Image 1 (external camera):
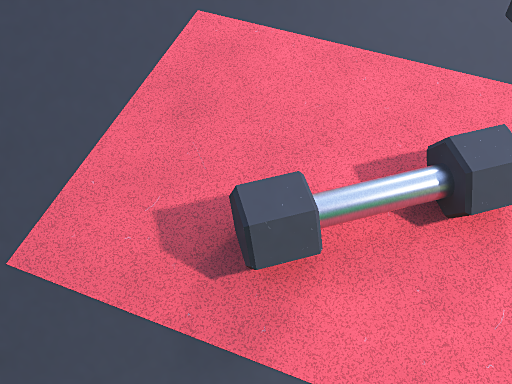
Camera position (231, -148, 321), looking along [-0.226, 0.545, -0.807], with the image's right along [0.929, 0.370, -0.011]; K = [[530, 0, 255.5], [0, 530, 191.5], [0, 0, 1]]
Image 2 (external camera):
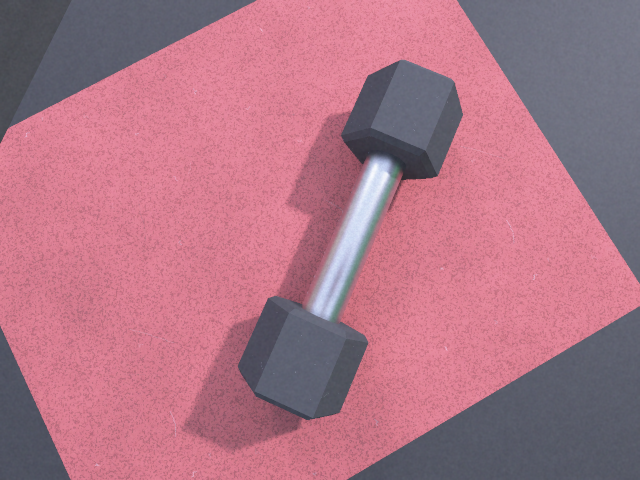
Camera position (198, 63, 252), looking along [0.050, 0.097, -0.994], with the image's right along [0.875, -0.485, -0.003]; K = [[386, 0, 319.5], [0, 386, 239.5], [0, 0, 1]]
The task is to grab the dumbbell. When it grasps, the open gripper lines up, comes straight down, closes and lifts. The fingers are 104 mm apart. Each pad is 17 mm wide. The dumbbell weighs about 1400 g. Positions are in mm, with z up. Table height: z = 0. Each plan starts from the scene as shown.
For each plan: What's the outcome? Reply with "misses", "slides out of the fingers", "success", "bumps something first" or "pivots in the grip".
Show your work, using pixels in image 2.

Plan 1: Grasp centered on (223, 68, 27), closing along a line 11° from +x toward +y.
Open fingertips: (287, 311) and (422, 197)
Their height above the table: 27 mm
Way in: a finger hits the dumbbell at (285, 336).
Answer: bumps something first

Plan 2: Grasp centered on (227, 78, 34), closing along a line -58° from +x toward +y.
Open fingertips: (274, 190) and (434, 278)
Their height above the table: 34 mm
Way in: clear.
The fingers overlap it by 5 mm from their tips.
They meet a corner or a slope.
That's too steep for friction to hold.
Answer: slides out of the fingers
